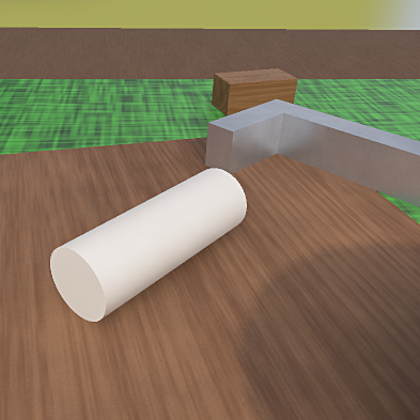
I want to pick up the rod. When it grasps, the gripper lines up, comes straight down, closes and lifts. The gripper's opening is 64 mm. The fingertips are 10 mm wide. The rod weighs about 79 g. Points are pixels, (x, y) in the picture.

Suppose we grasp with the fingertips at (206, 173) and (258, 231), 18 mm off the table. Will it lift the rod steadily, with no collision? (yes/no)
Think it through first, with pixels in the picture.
Way in: clear.
The fingers overlap it by 16 mm from their tips.
They meet a corner or a slope.
That's too steep for friction to hold.
Answer: no
